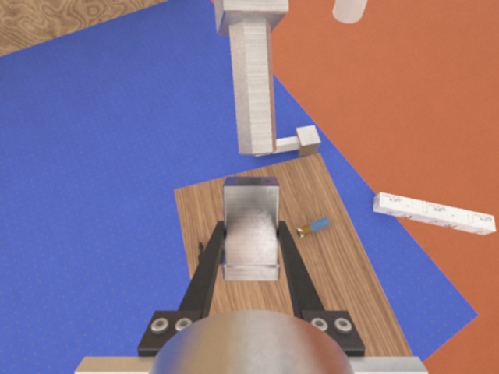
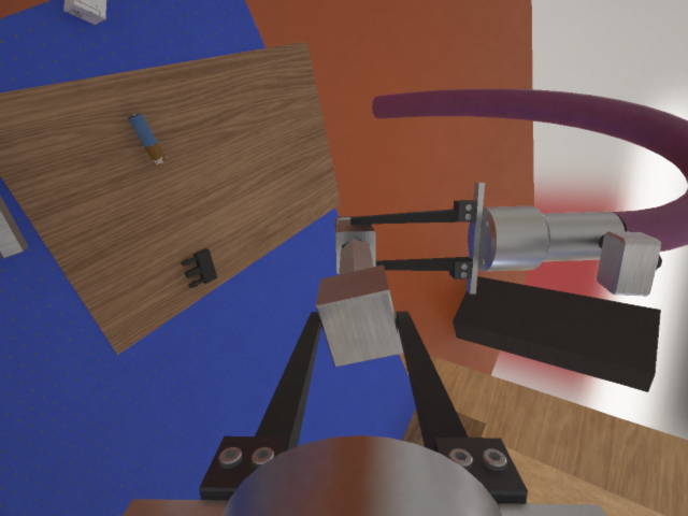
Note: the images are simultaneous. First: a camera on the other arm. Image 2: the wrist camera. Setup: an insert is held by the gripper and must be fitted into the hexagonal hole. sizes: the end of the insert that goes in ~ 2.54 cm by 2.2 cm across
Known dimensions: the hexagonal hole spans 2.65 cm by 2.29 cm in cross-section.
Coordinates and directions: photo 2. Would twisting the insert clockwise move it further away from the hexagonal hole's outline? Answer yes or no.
No

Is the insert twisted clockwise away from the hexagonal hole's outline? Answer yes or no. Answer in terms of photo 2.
No

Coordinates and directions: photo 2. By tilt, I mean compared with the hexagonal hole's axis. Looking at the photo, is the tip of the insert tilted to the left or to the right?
To the right.

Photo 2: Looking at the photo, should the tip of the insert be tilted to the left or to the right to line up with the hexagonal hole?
To the left.

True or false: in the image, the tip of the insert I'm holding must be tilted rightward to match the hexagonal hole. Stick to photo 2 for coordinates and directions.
False

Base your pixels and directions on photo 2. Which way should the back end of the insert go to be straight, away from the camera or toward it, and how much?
Toward the camera, 4 degrees.

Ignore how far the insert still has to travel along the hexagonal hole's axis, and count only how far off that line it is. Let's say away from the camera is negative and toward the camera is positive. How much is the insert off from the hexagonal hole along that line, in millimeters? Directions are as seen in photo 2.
+4.5 mm

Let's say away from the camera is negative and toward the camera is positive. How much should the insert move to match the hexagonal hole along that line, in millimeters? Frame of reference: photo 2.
-4.5 mm

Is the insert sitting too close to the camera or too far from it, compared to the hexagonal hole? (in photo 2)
Too close
